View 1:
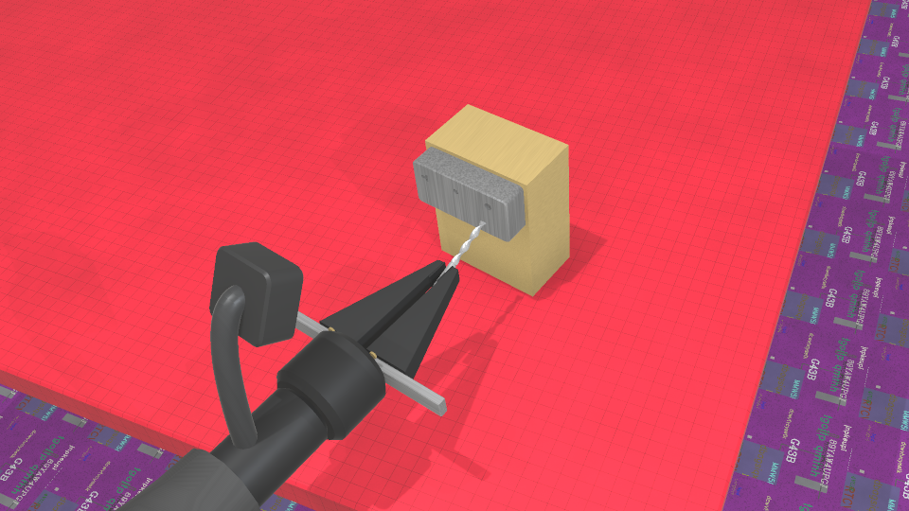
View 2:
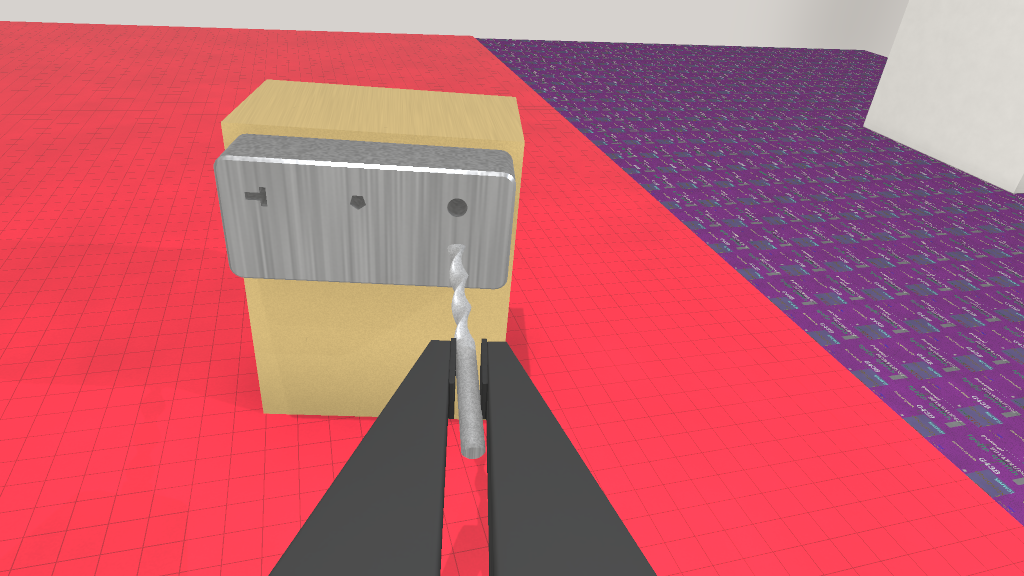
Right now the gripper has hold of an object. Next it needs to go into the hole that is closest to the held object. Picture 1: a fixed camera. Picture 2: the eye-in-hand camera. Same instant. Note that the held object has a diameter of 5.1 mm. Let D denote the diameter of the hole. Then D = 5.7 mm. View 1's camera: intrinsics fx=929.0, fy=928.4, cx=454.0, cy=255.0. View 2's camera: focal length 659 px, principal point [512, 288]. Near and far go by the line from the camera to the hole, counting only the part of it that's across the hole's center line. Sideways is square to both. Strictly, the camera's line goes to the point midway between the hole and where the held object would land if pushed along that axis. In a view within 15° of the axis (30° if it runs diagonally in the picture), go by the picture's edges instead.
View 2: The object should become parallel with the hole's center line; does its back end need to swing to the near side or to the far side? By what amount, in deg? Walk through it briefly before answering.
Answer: Leading end at [456, 247]
50 mm back along its center line: [467, 381]
If it were straight, that would be at [451, 354]
The difference has a component of 28.9 px to the far side
At about 3.56 px/mm, that's 28.9 / 3.56 = 8.1 mm
Its back end leans asin(8.1 / 50) = 9° that way, so its leading end points to the near side
Answer: near side, 9°

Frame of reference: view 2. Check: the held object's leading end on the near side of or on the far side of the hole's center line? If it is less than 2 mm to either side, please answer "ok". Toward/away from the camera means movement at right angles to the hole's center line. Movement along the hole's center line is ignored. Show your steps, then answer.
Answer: View 2: leading end at [456, 247], hole at [457, 207]
View 1: leading end at [483, 222], hole at [487, 206]
Let g be the gap along the axis, d the offset away from view 2's camera, and s the offset to the right in view 2
s ≈ 0.4 mm
In view 2 it looks 11.1 mm out along the axis: 0.41 g + 0.91 d = 11.1
In view 1 it looks 9.6 mm out along the axis: 0.83 g + 0.45 d - 0.31 s = 9.6
Solving: g = 6.8 mm, d = 9.2 mm
Answer: far side

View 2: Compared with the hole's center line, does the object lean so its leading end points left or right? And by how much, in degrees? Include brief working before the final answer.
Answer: Leading end at [456, 247]
50 mm back along its center line: [467, 381]
If it were straight, that would be at [451, 354]
The difference has a component of 18.2 px right
At about 4.51 px/mm, that's 18.2 / 4.51 = 4.0 mm
Its back end leans asin(4.0 / 50) = 5° that way, so its leading end points left
Answer: left, 5°
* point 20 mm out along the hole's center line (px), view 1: [469, 224]
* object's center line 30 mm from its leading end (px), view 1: [459, 255]
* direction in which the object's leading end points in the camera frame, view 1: [0.53, -0.74, 0.41]
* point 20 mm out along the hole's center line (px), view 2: [455, 240]
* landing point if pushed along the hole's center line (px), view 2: [457, 236]
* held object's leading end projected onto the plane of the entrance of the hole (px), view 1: [489, 216]

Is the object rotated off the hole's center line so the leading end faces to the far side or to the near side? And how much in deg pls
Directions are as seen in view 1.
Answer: near side, 5°

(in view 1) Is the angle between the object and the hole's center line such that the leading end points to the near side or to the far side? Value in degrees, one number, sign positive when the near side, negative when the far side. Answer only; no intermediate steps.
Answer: 5
